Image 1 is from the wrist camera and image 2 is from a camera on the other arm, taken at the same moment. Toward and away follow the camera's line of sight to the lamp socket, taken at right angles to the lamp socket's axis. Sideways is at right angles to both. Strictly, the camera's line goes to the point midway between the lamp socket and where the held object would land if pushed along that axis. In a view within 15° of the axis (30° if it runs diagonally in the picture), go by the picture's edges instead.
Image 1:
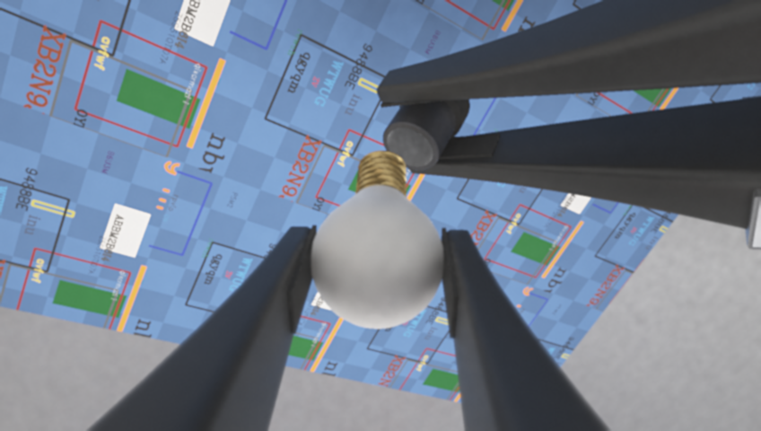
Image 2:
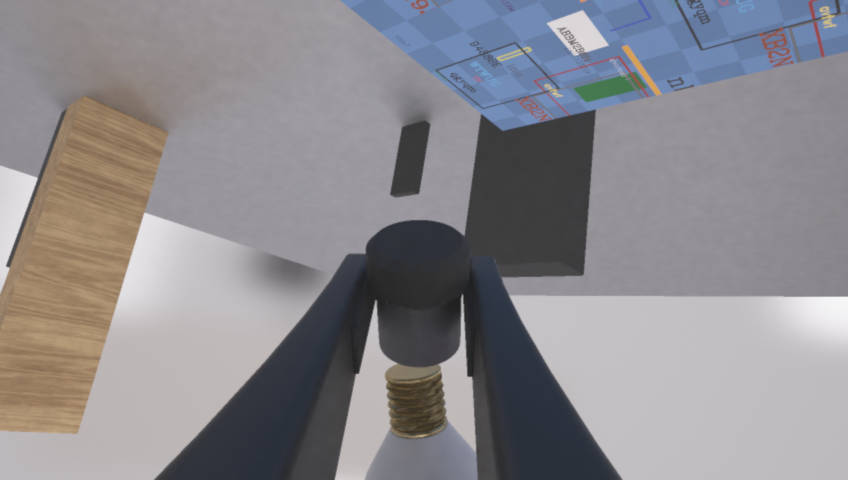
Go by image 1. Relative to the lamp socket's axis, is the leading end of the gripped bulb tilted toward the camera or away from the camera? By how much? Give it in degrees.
away, 11°

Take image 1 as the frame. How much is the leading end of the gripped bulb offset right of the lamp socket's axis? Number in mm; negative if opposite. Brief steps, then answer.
Leading end at (382, 167), lamp socket at (409, 147)
Gap along the axis ≈ 11.2 mm
Pushed straight in, it lands at (398, 142)
Its miss has a component of 12.5 px left
Scale that way ≈ 3.38 px/mm
Offset = 12.5 / 3.38 = 3.7 mm
So: -3.7

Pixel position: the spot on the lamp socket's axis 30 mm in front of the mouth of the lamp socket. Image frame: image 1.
(364, 220)

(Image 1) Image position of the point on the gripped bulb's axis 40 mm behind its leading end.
(376, 287)

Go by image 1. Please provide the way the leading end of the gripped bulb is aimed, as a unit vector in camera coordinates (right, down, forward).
[0.04, -0.75, 0.66]

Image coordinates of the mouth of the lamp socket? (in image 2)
(419, 340)

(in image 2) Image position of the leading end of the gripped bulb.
(412, 369)

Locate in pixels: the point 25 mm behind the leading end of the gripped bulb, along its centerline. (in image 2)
(424, 468)

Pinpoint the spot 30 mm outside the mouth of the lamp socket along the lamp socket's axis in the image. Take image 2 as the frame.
(421, 436)

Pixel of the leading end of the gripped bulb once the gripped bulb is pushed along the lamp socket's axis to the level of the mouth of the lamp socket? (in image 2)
(411, 331)

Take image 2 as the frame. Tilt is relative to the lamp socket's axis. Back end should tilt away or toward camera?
away
